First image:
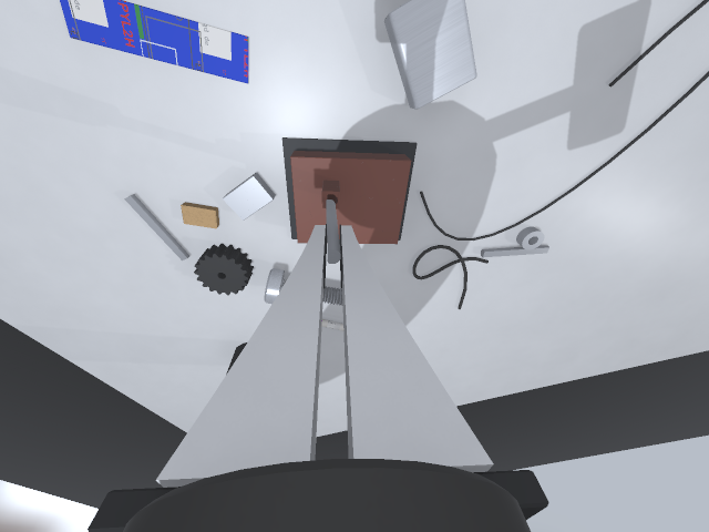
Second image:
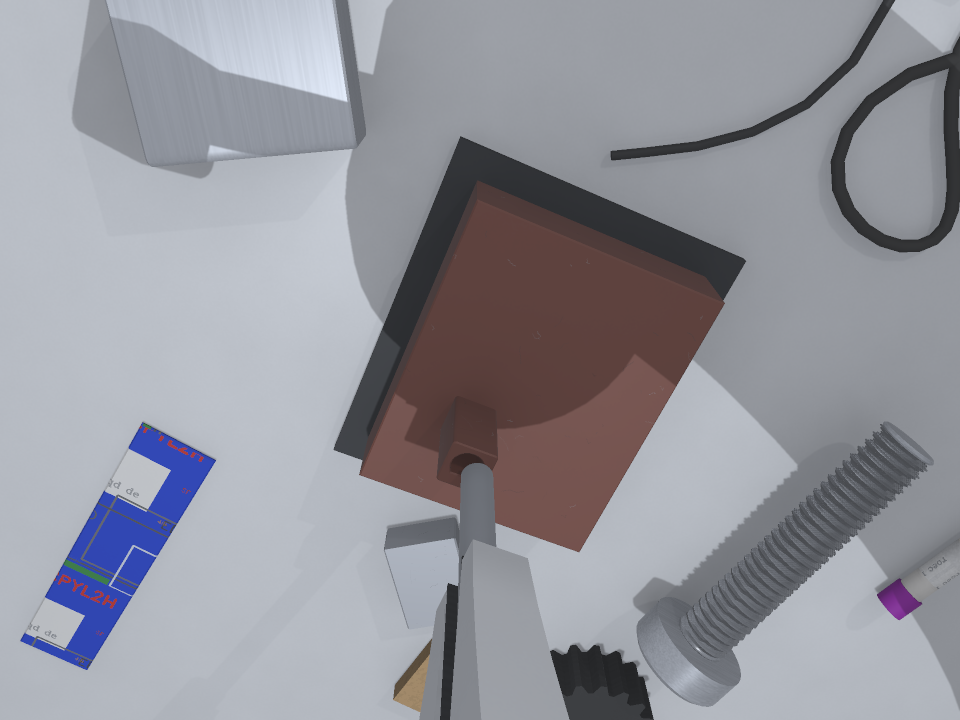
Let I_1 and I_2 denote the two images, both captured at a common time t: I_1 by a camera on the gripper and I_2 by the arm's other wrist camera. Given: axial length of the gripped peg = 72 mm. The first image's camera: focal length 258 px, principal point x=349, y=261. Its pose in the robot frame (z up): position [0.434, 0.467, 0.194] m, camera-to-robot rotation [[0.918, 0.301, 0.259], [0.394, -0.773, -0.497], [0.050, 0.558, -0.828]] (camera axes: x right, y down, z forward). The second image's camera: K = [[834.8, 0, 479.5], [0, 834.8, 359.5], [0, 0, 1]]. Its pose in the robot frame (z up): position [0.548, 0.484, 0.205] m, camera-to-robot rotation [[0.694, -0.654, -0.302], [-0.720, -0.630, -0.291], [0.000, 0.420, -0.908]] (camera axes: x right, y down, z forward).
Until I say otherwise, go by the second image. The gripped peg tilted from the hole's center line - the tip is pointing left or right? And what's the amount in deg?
0°
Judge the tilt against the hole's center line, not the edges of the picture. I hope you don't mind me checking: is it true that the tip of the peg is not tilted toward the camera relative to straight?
Yes
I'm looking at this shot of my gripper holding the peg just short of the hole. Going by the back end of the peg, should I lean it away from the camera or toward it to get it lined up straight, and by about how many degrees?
Away from the camera, 2°
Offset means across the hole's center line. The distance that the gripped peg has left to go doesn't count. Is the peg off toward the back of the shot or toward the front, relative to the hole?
Toward the back
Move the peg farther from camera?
No
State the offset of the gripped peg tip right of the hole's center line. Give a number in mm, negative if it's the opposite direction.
+3
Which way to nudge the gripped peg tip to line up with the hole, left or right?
left
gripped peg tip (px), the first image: x=329, y=204
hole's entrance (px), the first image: x=331, y=200
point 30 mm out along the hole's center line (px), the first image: x=330, y=217
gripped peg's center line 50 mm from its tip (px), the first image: x=331, y=236
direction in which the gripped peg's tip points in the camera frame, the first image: [-0.09, -0.55, 0.83]
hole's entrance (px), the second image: x=467, y=468
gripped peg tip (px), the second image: x=477, y=477
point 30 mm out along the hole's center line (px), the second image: x=465, y=535
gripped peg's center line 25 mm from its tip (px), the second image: x=477, y=529
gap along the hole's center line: 0 mm
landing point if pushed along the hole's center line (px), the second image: x=477, y=476
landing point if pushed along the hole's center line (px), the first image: x=329, y=204
